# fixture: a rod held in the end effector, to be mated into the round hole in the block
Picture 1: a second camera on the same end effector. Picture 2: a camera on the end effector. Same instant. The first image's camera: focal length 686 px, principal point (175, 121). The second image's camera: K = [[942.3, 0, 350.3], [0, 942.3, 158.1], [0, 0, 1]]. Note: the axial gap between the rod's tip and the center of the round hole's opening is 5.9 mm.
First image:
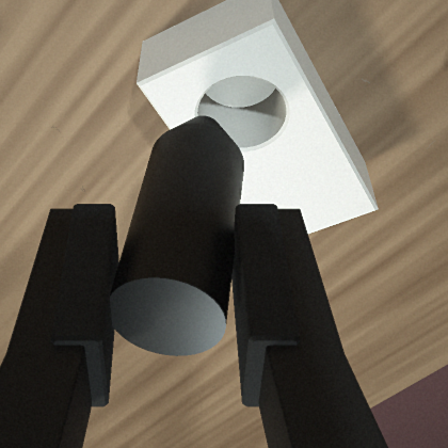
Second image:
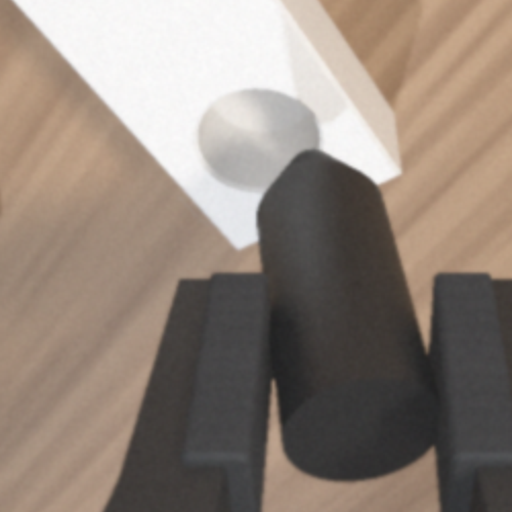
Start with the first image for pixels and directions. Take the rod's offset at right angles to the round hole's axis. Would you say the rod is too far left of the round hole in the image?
Yes
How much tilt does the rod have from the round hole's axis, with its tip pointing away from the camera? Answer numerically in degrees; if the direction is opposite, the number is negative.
0.9
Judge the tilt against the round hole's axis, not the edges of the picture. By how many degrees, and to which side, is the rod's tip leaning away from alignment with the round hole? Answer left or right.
6.7 degrees, right
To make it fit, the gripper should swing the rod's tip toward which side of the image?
Left
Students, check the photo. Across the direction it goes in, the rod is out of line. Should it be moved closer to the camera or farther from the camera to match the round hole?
Farther
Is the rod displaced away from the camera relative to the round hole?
No
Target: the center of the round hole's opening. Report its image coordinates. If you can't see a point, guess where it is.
(241, 115)
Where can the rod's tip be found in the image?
(204, 128)
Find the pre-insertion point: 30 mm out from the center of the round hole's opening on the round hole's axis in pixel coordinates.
(248, 212)
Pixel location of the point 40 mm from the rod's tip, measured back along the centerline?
(174, 273)
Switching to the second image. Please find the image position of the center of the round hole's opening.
(258, 142)
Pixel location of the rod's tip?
(311, 166)
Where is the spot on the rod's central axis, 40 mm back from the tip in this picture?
(351, 369)
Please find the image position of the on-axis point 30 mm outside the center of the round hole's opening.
(249, 276)
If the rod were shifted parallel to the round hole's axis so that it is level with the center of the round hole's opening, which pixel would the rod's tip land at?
(311, 144)
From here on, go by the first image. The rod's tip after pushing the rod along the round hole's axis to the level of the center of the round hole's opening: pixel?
(204, 112)
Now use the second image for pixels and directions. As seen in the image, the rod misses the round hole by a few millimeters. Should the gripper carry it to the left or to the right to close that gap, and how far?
To the left, 8.3 mm
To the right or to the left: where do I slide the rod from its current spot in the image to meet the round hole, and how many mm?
To the left, 8.3 mm
